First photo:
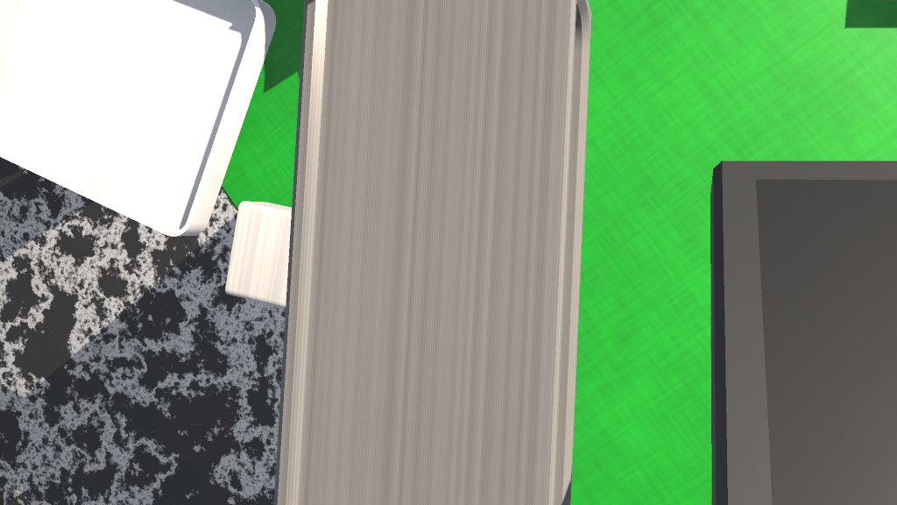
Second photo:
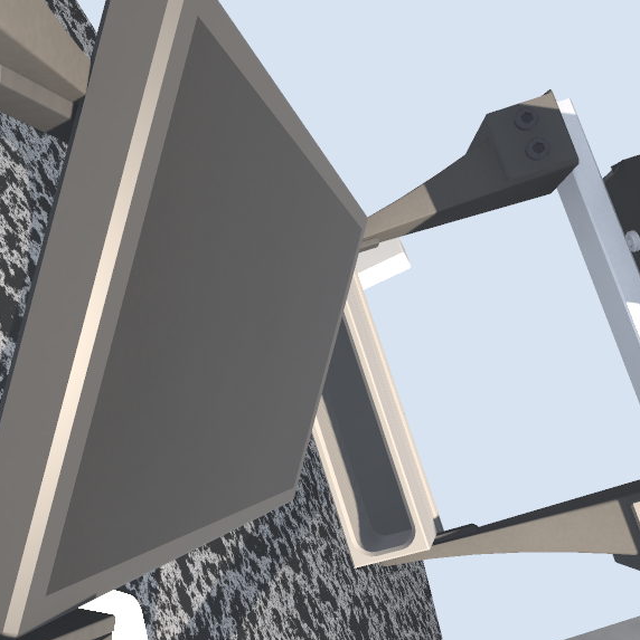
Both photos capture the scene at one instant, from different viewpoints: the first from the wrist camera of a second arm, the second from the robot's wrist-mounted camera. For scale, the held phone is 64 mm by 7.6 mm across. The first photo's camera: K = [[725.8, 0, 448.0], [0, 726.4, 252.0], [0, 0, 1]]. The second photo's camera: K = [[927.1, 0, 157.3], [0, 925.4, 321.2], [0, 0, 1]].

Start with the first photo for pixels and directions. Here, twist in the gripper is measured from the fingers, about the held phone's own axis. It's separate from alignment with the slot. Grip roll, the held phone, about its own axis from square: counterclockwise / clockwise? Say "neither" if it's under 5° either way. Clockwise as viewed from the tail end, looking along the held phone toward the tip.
clockwise
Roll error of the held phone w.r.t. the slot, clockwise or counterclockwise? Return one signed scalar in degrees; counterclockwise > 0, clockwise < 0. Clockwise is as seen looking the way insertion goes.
-33
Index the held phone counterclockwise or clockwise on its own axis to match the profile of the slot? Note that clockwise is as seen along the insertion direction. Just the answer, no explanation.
counterclockwise
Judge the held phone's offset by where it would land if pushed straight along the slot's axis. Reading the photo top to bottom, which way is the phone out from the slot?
Toward the bottom
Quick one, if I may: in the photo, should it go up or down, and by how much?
Up, 10.5 mm
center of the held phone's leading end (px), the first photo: [713, 392]
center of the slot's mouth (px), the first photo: [572, 290]
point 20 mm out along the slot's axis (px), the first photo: [753, 300]
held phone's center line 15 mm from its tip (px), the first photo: [863, 405]
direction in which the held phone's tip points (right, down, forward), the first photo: [-0.96, -0.04, 0.29]
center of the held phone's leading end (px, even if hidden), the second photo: [314, 355]
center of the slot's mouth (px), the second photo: [340, 401]
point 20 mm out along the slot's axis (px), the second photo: [325, 401]
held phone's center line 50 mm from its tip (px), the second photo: [260, 341]
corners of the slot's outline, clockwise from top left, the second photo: [269, 271], [320, 252], [416, 542], [360, 556]
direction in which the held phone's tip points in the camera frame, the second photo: [0.34, 0.08, 0.94]
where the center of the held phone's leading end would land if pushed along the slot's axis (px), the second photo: [327, 358]
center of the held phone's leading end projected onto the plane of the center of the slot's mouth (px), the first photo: [567, 379]
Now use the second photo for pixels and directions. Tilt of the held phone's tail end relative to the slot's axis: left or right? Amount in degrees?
0°
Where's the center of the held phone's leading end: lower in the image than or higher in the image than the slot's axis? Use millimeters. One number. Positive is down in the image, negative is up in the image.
-10.1
